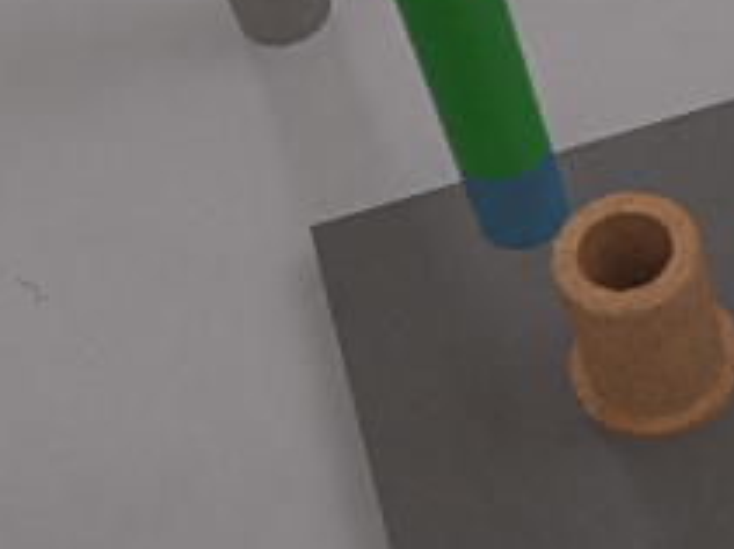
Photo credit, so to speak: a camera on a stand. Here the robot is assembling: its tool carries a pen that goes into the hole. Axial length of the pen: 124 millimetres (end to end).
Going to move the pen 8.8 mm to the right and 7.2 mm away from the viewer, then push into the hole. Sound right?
Yes. It's already straight, so go ahead.
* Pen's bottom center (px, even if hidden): [525, 218]
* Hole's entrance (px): [624, 250]
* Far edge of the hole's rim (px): [612, 213]
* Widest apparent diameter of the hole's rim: 98 px
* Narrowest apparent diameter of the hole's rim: 78 px
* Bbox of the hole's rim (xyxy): [576, 211, 672, 291]
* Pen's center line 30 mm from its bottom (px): [457, 20]
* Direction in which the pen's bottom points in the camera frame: [0.05, 0.51, 0.86]
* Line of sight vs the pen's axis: 38°
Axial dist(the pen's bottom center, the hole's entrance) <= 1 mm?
No
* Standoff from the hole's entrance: 19.8 mm
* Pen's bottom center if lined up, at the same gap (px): [592, 139]
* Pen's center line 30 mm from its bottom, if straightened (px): [456, 20]
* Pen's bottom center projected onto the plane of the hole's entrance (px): [562, 326]
